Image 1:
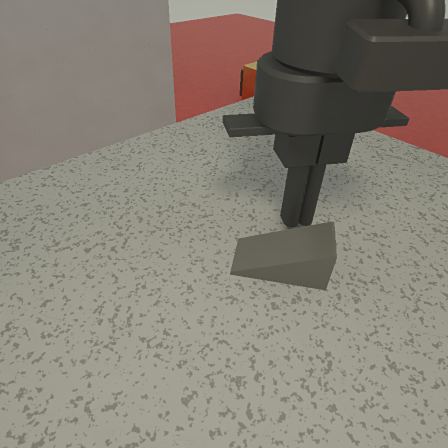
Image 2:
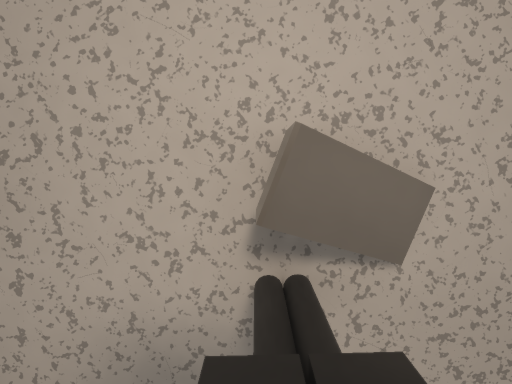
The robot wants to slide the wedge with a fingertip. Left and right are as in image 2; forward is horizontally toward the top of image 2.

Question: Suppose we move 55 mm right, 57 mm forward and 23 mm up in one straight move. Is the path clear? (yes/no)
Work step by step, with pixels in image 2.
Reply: Path of the gripper's tip: (282, 296) to (451, 164)
Height above the table: 6 mm to 28 mm
After 22 mm, a finger hits the wedge at (340, 244).
Answer: no

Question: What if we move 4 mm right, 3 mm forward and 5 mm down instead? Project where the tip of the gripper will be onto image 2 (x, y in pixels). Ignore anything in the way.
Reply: (290, 286)

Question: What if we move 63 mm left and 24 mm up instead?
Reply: (112, 325)
